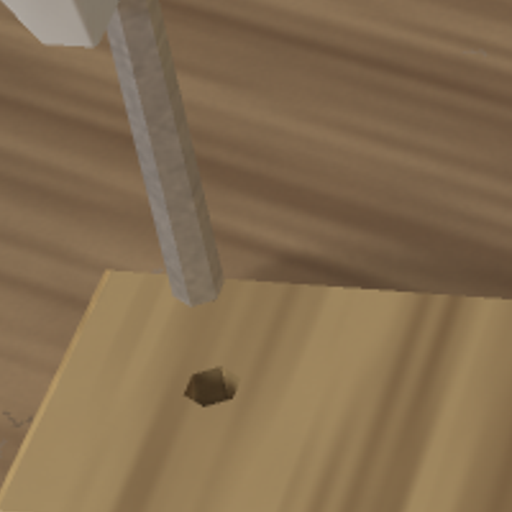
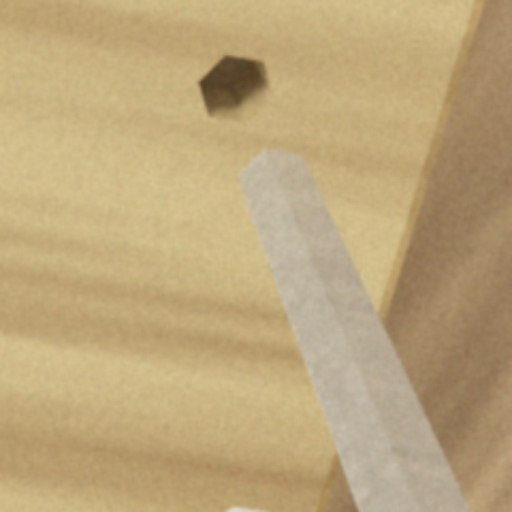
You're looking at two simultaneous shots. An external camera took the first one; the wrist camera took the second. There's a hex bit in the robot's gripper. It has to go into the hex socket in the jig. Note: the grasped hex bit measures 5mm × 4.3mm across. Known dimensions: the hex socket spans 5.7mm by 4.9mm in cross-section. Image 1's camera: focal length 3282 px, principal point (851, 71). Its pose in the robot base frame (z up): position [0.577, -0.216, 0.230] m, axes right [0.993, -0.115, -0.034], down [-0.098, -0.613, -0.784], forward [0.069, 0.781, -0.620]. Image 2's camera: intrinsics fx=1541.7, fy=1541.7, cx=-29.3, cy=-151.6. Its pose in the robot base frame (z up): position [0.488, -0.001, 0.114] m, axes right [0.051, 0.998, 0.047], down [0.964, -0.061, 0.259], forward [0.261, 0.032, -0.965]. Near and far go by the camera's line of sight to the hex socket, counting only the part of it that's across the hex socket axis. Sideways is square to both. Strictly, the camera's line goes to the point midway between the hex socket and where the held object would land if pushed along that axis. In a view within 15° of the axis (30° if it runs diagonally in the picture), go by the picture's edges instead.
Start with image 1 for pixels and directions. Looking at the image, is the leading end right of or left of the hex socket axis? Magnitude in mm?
right, 1 mm

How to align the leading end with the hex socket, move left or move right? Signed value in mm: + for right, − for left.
-1

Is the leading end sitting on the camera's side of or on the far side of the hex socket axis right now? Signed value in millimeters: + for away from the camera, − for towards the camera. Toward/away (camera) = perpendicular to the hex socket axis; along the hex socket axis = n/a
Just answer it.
0

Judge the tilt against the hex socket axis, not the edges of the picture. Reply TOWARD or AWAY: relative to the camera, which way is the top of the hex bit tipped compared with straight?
TOWARD

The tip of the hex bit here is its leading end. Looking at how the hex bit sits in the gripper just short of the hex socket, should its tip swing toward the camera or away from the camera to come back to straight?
Its tip should swing 2° toward the camera.

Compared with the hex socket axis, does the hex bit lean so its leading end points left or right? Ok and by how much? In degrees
right, 1 deg
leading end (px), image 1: (199, 290)
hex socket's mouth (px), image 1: (212, 386)
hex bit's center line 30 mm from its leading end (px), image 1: (140, 49)
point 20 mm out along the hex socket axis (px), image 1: (179, 230)
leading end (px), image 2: (274, 179)
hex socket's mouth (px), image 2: (235, 89)
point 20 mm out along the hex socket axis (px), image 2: (306, 225)
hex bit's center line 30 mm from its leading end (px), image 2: (399, 478)
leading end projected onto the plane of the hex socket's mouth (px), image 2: (233, 98)
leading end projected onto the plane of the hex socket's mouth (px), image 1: (219, 387)
